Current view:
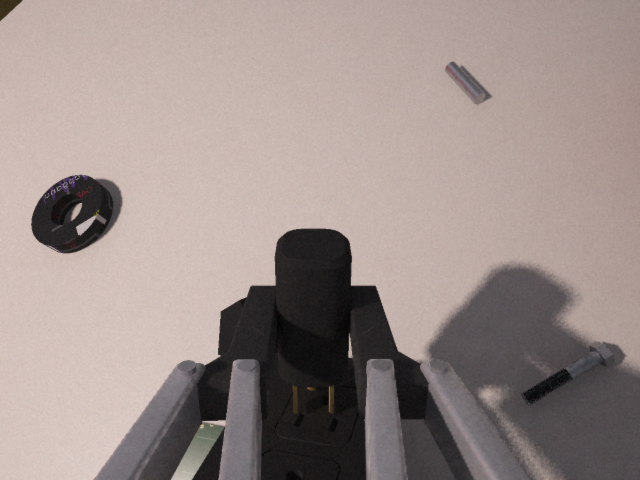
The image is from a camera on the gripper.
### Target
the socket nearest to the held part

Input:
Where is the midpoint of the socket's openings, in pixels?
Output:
(320, 411)
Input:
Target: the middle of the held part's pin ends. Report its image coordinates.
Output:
(313, 398)
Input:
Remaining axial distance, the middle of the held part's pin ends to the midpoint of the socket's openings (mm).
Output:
2 mm
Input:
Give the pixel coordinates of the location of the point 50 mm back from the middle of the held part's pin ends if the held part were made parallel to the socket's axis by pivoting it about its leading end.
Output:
(297, 278)
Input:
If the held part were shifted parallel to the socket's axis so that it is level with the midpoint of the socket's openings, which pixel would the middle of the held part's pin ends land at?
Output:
(313, 402)
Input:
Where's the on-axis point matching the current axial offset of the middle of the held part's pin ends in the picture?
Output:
(320, 407)
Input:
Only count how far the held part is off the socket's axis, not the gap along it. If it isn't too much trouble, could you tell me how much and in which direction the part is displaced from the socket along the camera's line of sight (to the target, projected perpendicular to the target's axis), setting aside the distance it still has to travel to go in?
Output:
5 mm away from the camera
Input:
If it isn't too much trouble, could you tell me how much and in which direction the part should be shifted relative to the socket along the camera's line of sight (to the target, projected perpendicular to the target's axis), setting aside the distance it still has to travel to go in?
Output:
5 mm toward the camera
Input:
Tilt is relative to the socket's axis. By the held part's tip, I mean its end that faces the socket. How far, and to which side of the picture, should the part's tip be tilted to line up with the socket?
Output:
6° to the right
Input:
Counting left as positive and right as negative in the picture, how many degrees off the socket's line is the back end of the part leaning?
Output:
-6°
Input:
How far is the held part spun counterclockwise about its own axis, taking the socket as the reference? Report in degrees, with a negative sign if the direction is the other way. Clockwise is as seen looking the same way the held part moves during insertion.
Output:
+18
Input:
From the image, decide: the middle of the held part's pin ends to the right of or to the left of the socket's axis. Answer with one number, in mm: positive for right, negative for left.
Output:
-2
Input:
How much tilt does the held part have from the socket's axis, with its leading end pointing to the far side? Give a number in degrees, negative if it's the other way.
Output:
+1
